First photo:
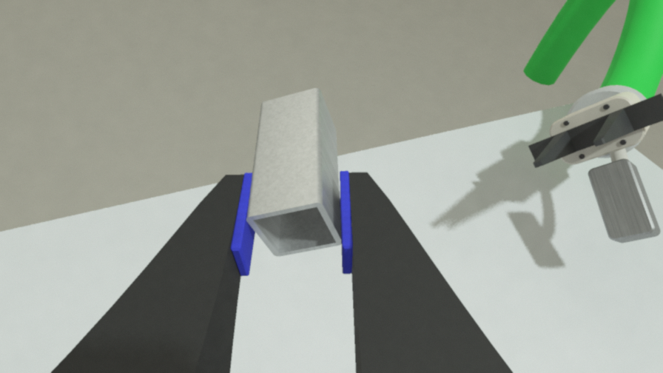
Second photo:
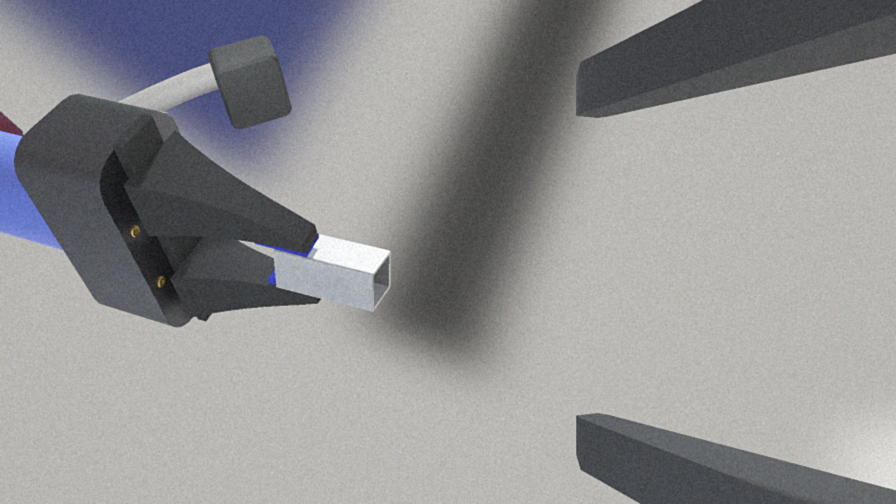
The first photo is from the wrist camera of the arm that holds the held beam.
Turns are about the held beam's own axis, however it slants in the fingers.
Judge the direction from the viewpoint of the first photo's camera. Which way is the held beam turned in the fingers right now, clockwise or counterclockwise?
counterclockwise

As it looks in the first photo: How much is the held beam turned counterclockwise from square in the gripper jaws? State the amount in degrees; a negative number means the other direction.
15.6

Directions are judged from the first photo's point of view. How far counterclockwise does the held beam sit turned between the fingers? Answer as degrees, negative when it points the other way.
15.6
